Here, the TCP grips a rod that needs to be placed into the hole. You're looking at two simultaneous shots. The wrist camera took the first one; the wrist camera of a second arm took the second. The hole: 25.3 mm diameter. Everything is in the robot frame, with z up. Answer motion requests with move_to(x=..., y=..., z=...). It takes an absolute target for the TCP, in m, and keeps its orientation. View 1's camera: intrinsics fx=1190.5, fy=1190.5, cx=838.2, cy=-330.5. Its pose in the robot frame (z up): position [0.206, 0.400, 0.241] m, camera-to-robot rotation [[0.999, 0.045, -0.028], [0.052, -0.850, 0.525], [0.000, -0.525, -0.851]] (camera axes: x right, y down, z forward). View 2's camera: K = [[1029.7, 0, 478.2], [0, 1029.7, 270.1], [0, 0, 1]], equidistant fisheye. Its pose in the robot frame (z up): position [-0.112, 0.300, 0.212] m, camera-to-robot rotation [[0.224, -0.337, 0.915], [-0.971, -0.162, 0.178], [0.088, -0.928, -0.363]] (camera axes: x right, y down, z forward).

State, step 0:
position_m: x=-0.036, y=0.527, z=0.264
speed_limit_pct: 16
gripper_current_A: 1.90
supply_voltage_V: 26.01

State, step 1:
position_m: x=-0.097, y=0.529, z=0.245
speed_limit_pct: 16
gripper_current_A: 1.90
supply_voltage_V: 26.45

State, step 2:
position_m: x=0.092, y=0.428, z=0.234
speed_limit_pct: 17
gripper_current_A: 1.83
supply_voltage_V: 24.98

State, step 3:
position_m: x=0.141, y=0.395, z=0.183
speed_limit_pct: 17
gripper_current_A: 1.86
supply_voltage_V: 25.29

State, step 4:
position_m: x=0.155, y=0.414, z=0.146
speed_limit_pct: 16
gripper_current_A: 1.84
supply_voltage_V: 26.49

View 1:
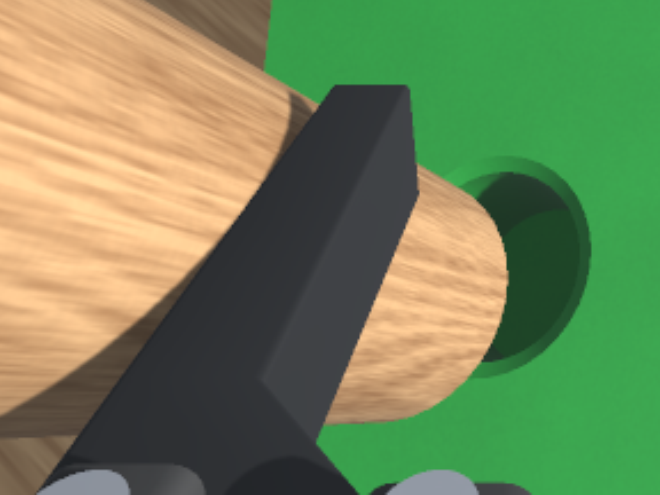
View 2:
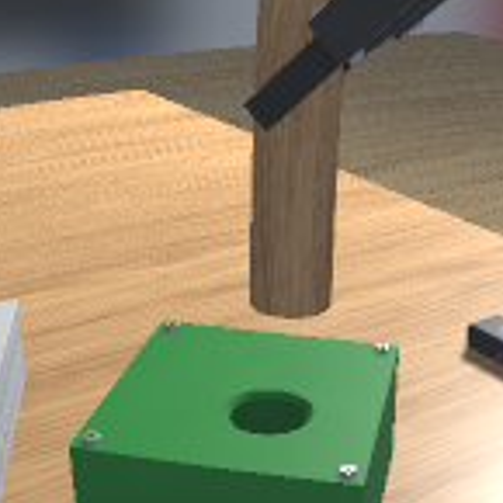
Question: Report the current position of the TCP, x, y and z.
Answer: x=0.155, y=0.414, z=0.146
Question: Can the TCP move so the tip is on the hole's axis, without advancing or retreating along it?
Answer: move_to(x=0.154, y=0.421, z=0.146)
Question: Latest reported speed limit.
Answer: 16%
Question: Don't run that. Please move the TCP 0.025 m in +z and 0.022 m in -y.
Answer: move_to(x=0.155, y=0.392, z=0.171)
